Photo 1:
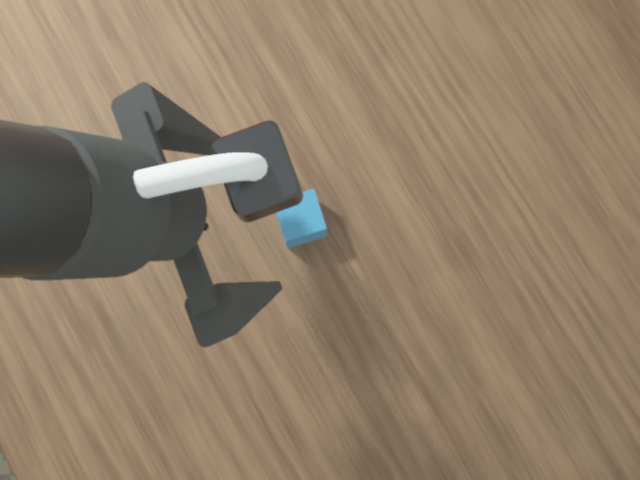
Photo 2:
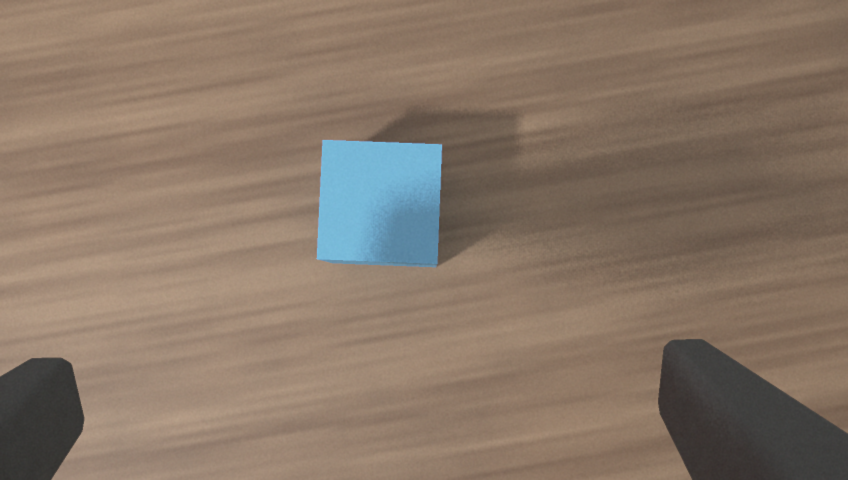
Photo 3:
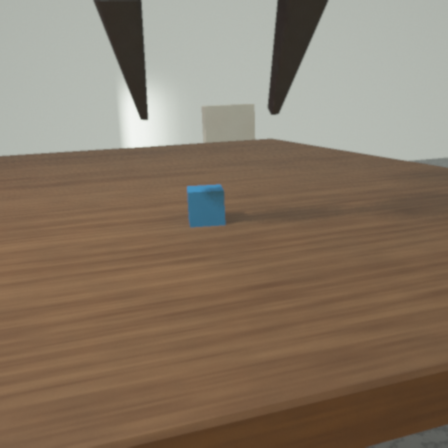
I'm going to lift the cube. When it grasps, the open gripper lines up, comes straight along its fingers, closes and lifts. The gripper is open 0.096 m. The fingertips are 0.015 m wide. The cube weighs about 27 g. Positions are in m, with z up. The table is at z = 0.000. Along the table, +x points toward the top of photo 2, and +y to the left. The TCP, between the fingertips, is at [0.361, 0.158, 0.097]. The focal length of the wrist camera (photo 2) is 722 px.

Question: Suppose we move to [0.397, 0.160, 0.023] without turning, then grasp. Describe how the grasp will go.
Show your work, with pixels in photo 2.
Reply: Open fingertips: [203, 219] and [560, 208]
Their height above the table: 0.023 m
Way in: clear.
The fingers overlap it by 0.012 m from their tips.
Width at the pads: 0.031 m
Once gripped, the pads press on it head-on.
Weight: about 27 g
Center of mass: [383, 208]
The pads can hold that.
Answer: It's held firmly, and lifts cleanly.
